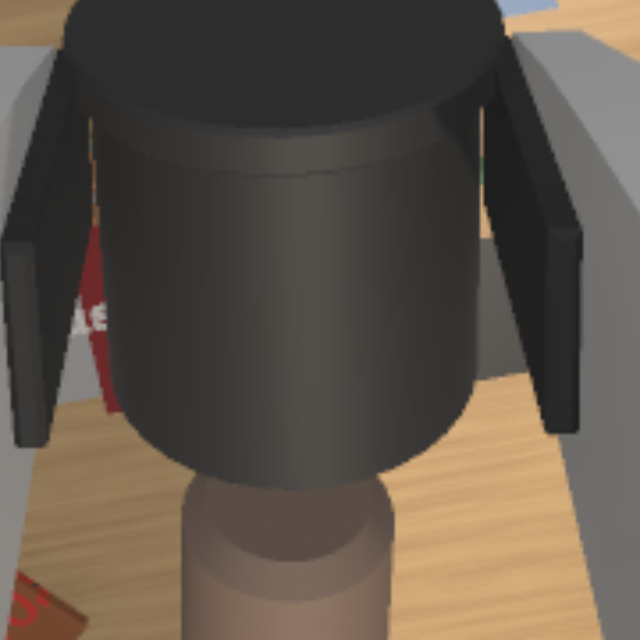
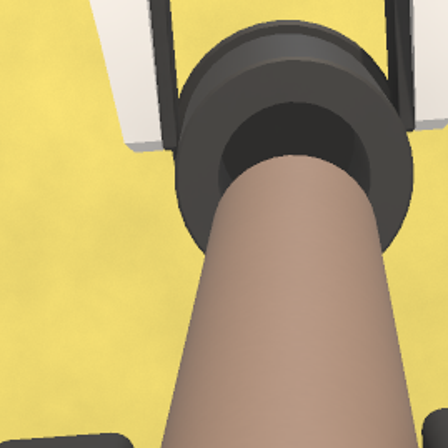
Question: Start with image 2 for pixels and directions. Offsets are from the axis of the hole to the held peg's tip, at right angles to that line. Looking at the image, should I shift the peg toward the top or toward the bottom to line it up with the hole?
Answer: Shift it toward the top of the image.
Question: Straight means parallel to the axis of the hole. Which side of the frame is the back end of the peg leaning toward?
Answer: Left
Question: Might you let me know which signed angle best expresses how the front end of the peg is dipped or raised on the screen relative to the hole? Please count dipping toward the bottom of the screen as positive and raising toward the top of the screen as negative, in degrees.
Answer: -2°
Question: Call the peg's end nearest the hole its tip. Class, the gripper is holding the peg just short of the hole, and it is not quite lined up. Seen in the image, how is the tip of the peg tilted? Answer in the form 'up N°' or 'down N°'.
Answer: up 2°
